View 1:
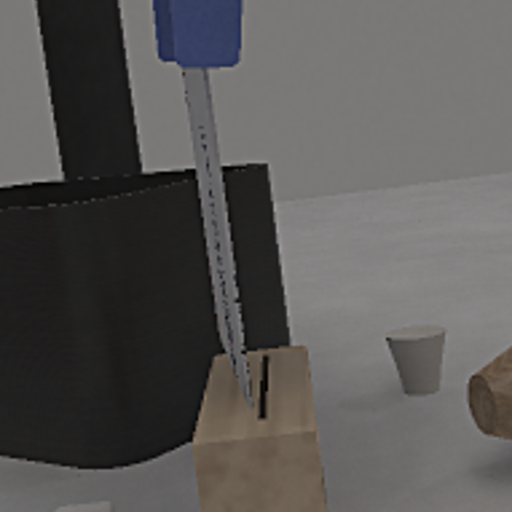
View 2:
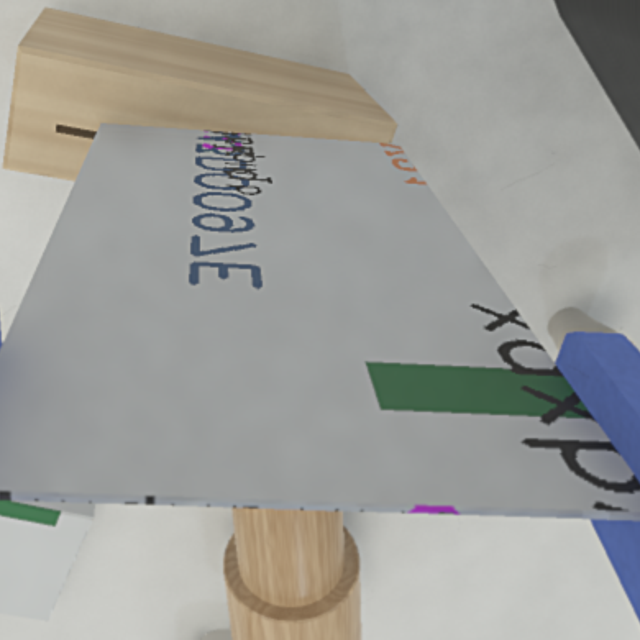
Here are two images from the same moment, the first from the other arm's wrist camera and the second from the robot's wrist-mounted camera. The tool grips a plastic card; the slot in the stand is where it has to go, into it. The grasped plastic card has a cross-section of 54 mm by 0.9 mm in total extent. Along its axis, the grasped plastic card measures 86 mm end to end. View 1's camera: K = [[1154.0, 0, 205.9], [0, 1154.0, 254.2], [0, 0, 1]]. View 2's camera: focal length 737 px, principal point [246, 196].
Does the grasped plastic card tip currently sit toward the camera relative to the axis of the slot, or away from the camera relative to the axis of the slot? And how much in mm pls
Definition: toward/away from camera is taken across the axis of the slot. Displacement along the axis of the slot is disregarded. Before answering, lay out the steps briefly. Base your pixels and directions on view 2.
View 2: tip at [251, 135], slot at [206, 156]
View 1: tip at [235, 369], slot at [264, 383]
Let g be the gap along the axis, d the offset away from view 2's camera, and s the offset to the right in view 2
s ≈ 9.1 mm
In view 2 it looks -1.9 mm out along the axis: 0.36 g + 0.93 d - 0.08 s = -1.9
In view 1 it looks 3.9 mm out along the axis: 0.97 g + 0.11 d + 0.22 s = 3.9
Solving: g = 2.2 mm, d = -2.1 mm
Final answer: 2.1 mm toward
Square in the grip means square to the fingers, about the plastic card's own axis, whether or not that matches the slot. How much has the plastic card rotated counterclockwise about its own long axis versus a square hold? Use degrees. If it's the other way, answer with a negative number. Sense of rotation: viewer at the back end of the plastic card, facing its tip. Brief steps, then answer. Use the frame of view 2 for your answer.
Across its tip, its midline runs from [108, 125] to [390, 145]
Square in the fingers, that would run from [108, 125] to [390, 145]
So it's rolled about 0°
Final answer: 0
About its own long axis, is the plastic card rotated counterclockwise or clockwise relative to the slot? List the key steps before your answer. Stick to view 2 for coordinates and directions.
Across its tip, its midline runs from [108, 125] to [390, 145]
Matched to the slot, that would run from [111, 104] to [385, 165]
So it's rolled about 9° counterclockwise
Final answer: Counterclockwise
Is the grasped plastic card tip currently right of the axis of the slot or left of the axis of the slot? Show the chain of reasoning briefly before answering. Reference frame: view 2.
Tip at [251, 135], slot at [206, 156]
Gap along the axis ≈ 2.2 mm
Pushed straight in, it lands at [250, 131]
Its miss has a component of 49.2 px right
Scale that way ≈ 5.43 px/mm
Offset = 49.2 / 5.43 = 9.1 mm
Final answer: Right
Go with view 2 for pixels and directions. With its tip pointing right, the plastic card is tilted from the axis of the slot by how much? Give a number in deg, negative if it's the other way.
4
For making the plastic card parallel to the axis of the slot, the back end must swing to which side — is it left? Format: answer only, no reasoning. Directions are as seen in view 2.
No
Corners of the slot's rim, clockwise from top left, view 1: [262, 356], [269, 355], [266, 417], [257, 418]
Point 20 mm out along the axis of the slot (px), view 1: [251, 292]
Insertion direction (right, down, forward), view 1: [0.13, 0.98, 0.13]
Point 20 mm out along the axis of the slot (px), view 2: [215, 200]
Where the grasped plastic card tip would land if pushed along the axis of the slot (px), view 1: [236, 379]
